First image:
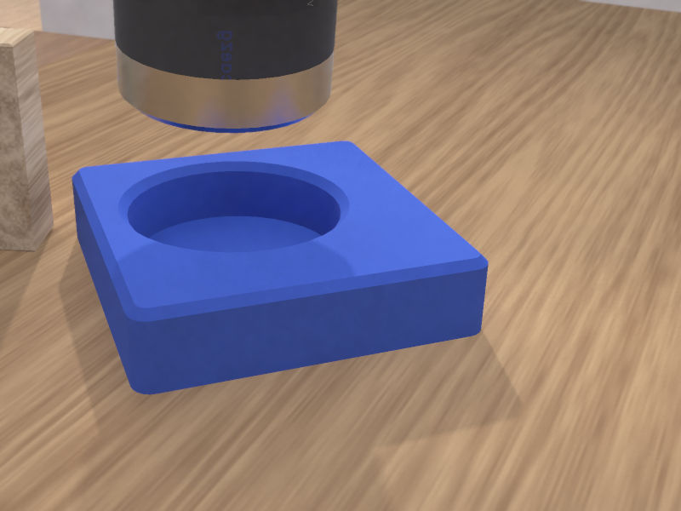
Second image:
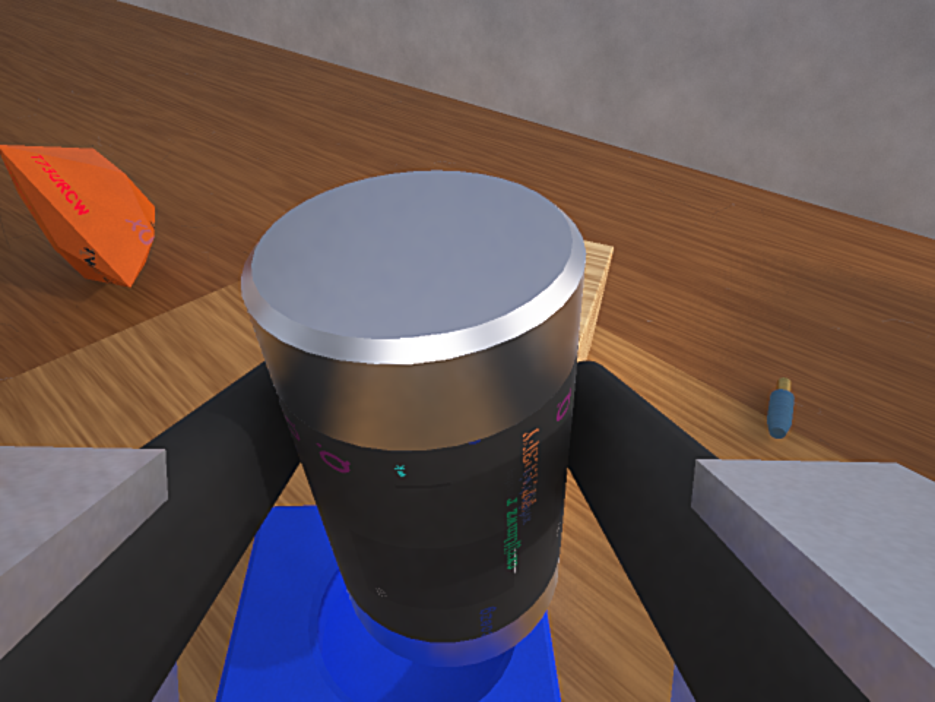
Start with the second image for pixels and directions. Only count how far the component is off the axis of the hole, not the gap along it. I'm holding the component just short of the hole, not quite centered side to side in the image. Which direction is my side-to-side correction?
Leftward.
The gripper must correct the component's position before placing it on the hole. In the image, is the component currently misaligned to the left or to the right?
To the right
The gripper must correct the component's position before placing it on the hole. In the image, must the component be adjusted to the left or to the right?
To the left
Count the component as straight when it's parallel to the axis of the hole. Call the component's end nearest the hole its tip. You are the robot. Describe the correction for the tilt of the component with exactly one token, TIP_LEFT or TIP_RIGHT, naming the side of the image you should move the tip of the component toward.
TIP_LEFT
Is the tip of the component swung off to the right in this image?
Yes.
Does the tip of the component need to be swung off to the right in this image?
No.
